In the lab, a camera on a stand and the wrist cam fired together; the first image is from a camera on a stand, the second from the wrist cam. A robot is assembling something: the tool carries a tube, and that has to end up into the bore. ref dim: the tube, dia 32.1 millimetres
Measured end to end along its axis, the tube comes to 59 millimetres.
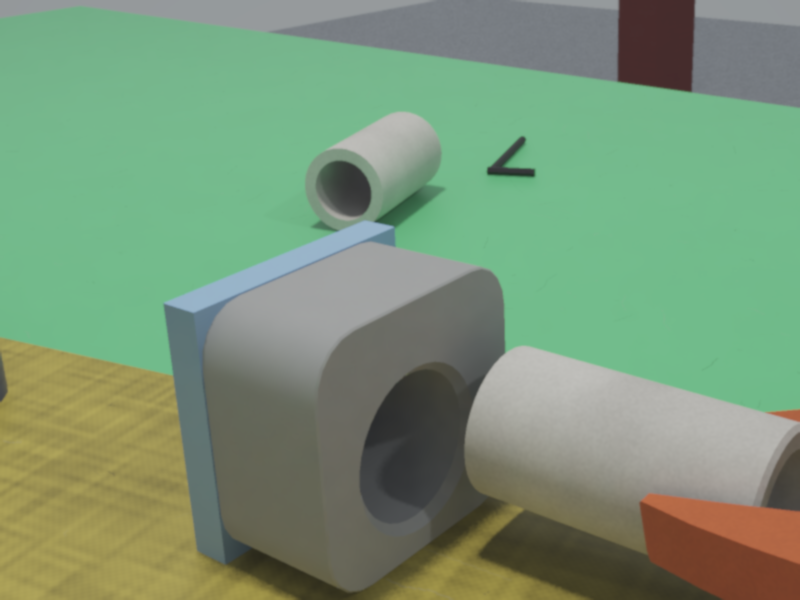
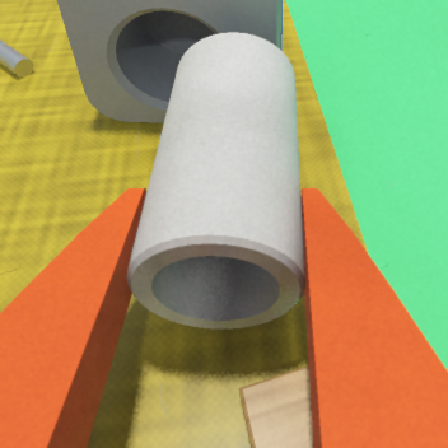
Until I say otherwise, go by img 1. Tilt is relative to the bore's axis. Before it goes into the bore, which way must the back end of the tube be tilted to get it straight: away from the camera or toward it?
The back end must be tilted 3° toward the camera.

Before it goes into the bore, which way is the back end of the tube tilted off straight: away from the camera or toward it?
The back end is tilted 3° away from the camera.

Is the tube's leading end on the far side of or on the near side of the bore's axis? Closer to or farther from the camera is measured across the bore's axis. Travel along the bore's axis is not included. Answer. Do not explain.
far side

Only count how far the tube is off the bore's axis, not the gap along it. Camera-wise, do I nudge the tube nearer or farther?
nearer

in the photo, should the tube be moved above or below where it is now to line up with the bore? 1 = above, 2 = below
2

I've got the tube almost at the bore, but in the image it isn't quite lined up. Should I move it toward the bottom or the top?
bottom

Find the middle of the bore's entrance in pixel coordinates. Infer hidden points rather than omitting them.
(419, 449)

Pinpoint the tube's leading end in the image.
(508, 420)

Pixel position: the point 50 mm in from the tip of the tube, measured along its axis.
(735, 494)

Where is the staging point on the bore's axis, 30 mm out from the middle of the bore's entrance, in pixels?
(544, 494)

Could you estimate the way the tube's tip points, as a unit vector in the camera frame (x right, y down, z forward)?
[-0.79, -0.22, 0.57]

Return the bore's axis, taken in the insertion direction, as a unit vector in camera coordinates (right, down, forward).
[-0.77, -0.20, 0.61]

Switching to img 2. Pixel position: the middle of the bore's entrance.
(170, 64)

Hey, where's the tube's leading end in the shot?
(236, 81)

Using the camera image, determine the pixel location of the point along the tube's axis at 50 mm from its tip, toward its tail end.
(220, 245)

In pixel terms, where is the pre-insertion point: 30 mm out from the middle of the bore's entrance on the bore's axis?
(144, 137)

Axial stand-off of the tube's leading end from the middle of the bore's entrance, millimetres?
8.0 mm

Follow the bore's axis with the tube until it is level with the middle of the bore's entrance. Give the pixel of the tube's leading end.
(239, 64)

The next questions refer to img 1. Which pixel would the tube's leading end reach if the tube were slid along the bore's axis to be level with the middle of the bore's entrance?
(477, 410)

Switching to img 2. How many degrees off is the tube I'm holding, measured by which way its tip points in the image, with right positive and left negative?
-3°

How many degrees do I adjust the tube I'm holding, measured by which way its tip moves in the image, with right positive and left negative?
3°
